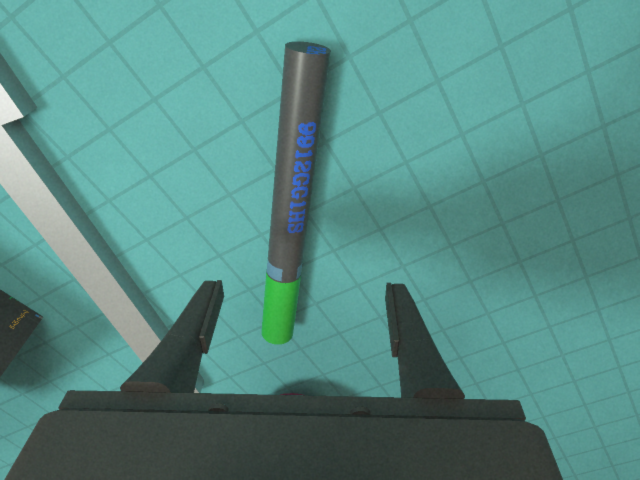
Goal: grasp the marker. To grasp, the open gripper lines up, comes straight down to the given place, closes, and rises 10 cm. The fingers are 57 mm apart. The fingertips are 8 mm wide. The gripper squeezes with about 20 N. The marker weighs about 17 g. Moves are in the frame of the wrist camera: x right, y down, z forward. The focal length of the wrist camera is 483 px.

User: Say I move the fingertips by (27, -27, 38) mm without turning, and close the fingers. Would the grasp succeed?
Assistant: No

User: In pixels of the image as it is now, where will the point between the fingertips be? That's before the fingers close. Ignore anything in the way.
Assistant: (369, 216)

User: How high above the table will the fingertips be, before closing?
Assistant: 6 mm
